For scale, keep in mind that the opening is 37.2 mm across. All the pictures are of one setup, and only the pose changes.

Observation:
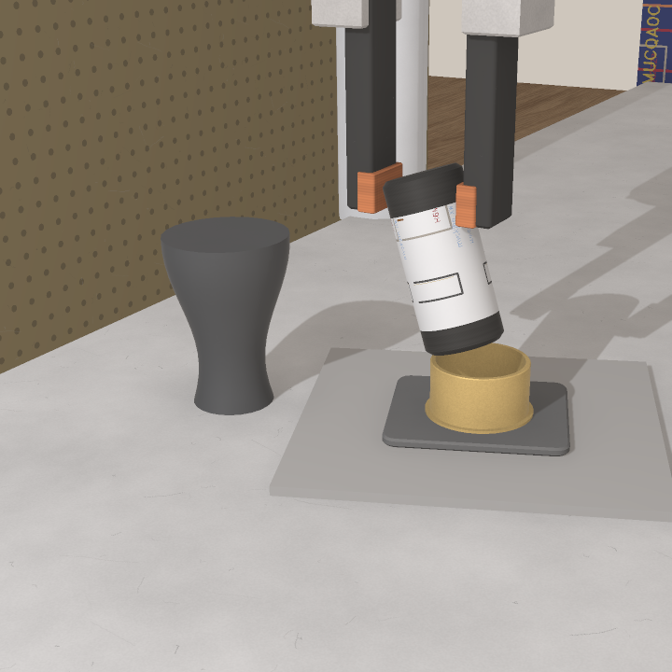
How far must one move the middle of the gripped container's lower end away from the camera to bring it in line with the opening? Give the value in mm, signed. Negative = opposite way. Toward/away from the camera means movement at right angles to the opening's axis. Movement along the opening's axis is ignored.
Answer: 2.5
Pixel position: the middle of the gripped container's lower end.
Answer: (465, 344)

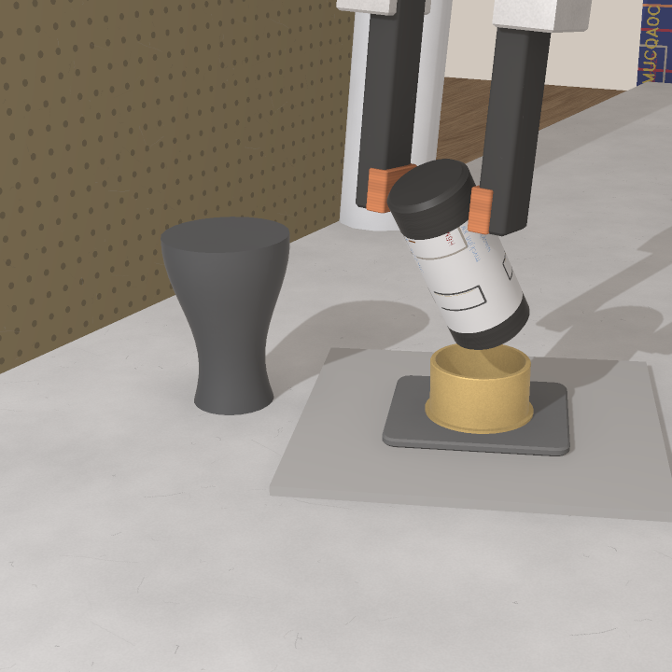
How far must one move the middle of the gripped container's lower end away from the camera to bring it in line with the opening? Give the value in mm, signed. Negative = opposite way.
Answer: 0.8
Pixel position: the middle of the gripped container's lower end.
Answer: (492, 325)

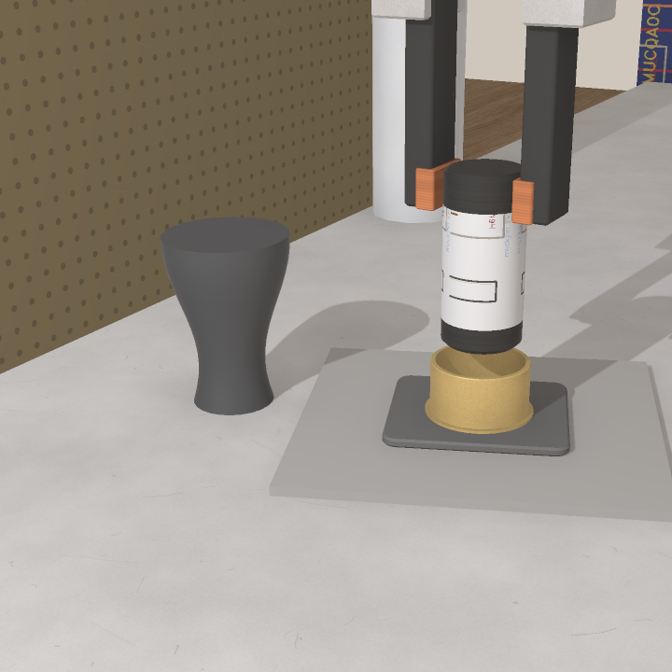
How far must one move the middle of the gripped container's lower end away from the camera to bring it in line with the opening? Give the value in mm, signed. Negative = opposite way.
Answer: 0.0
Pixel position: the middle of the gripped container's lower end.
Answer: (481, 341)

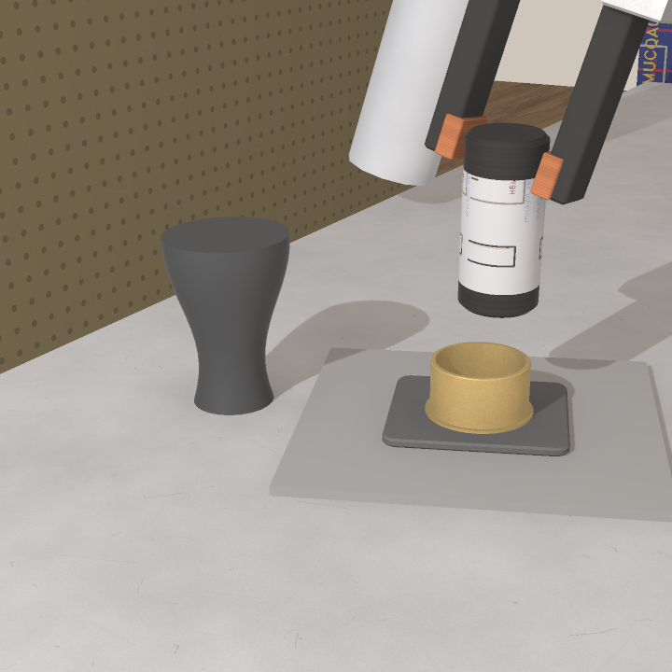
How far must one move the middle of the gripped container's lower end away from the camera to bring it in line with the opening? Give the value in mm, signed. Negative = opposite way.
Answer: -10.8
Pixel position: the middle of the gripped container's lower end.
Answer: (497, 303)

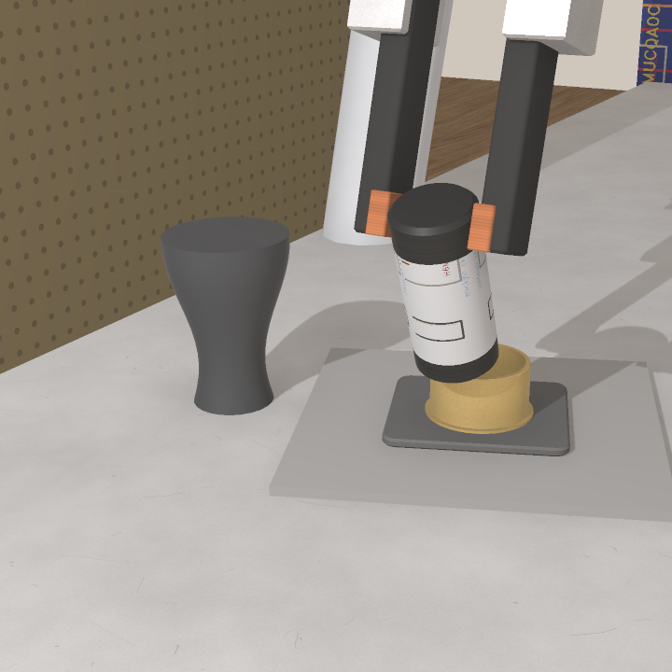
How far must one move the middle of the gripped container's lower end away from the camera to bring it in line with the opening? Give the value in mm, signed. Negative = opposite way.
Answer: 20.1
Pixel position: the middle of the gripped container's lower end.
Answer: (457, 358)

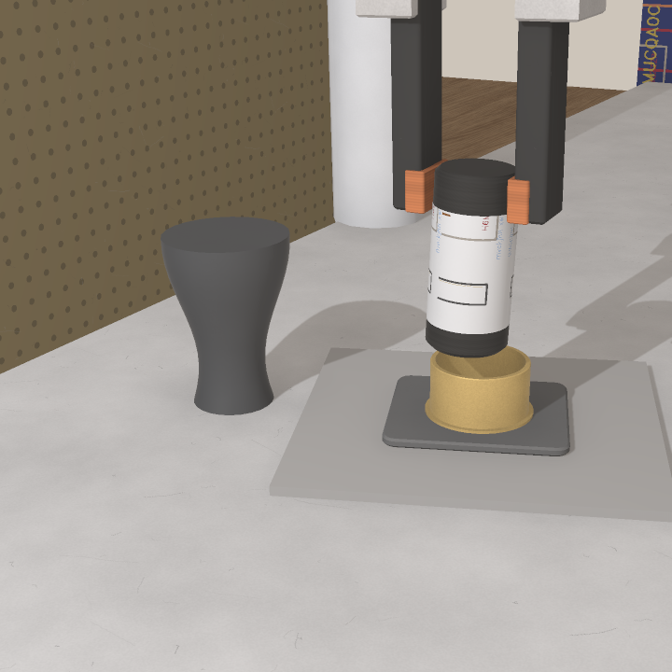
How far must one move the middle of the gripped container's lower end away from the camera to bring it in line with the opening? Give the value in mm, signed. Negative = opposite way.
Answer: 9.2
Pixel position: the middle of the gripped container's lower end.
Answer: (466, 343)

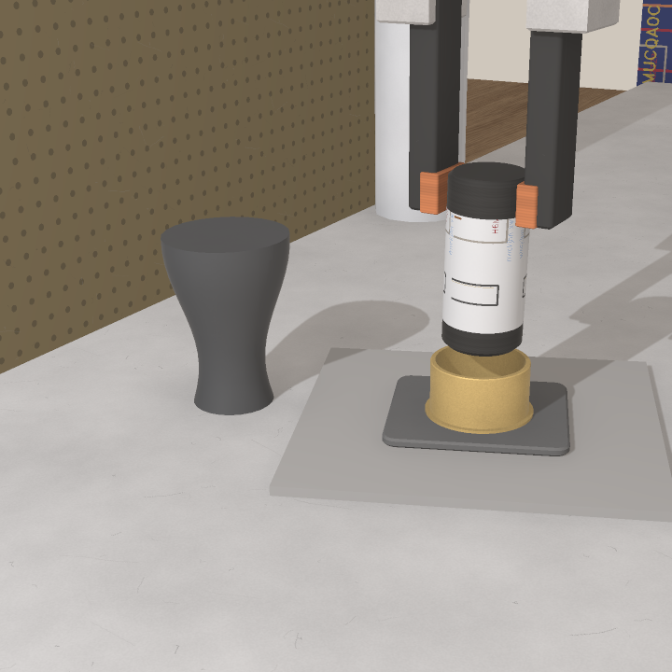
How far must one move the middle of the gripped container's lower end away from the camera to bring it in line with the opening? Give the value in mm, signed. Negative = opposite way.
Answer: -3.8
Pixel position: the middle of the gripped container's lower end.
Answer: (481, 342)

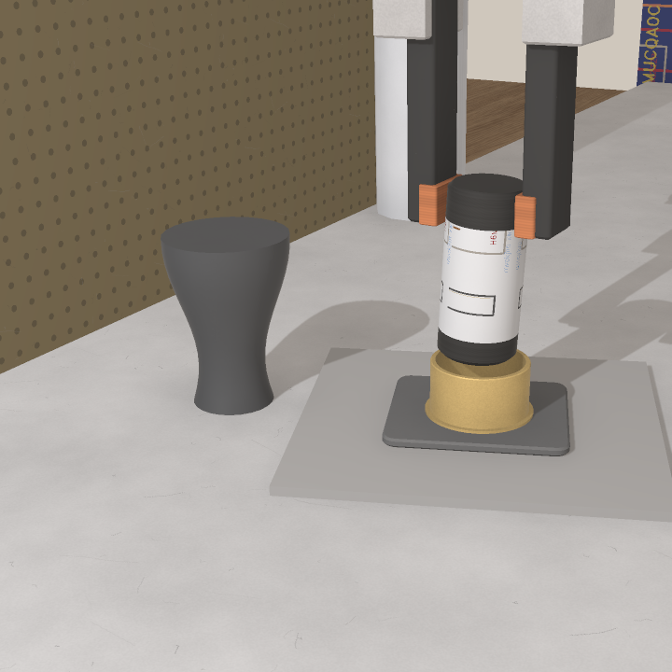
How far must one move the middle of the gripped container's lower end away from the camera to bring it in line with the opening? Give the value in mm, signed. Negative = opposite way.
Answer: -6.8
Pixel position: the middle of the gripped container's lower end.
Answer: (476, 351)
